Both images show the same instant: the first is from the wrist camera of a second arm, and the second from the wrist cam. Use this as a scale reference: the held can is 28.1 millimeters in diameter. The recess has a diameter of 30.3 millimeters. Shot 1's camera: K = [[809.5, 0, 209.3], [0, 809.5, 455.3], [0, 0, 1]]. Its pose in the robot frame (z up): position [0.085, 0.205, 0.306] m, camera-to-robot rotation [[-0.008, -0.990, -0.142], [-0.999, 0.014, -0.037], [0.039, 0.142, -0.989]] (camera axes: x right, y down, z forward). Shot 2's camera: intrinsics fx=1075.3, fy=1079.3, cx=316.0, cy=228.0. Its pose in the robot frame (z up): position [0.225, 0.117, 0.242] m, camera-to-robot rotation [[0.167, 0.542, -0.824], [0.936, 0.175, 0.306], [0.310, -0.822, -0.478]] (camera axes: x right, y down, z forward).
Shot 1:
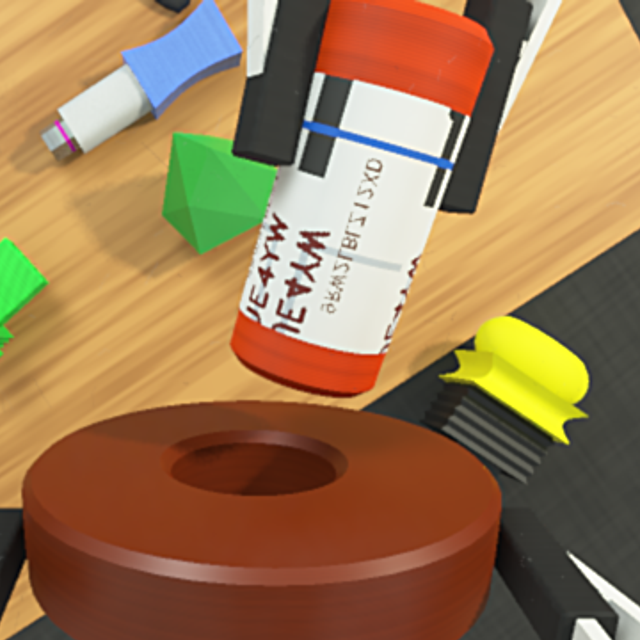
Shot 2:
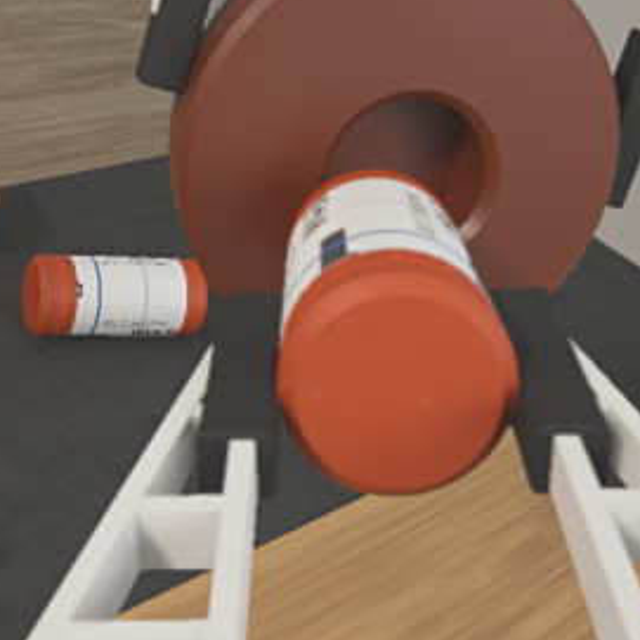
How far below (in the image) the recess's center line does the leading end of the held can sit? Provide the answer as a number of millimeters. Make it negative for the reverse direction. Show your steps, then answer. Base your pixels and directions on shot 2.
Leading end at (371, 248), recess at (411, 182)
Gap along the axis ≈ 13.8 mm
Pushed straight in, it lands at (351, 219)
Its miss has a component of 32.7 px down in the image
Scale that way ≈ 5.19 px/mm
Offset = 32.7 / 5.19 = 6.3 mm
Answer: 6.3
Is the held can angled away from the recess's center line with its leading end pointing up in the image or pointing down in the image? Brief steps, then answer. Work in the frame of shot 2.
Leading end at (371, 248)
50 mm back along its center line: (392, 357)
If it were straight, that would be at (479, 396)
The difference has a component of 42.2 px up in the image
At about 6.98 px/mm, that's 42.2 / 6.98 = 6.0 mm
Its tail end leans asin(6.0 / 50) = 7° that way, so its leading end points down in the image
Answer: Down
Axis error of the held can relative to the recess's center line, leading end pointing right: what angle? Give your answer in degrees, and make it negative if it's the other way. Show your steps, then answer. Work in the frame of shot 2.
Leading end at (371, 248)
50 mm back along its center line: (392, 357)
If it were straight, that would be at (479, 396)
The difference has a component of 85.3 px left
At about 7.57 px/mm, that's 85.3 / 7.57 = 11.3 mm
Its tail end leans asin(11.3 / 50) = 13° that way, so its leading end points right
Answer: 13
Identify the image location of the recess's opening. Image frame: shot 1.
(253, 459)
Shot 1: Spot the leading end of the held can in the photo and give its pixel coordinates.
(298, 372)
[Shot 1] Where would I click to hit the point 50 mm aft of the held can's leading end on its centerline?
(387, 90)
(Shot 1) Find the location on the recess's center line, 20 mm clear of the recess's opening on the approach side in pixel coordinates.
(255, 351)
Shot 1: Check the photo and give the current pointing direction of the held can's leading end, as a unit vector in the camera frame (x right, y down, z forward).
[-0.25, 0.89, 0.37]
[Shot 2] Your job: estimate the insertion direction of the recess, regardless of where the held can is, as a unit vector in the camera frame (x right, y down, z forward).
[-0.23, -0.36, 0.90]
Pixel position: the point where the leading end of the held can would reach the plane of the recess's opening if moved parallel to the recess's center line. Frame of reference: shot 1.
(296, 442)
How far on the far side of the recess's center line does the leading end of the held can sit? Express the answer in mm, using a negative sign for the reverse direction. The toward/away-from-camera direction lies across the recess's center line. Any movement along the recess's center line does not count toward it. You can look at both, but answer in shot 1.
10.3
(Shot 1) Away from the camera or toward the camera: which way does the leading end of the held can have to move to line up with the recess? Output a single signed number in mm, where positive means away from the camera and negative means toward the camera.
-10.3
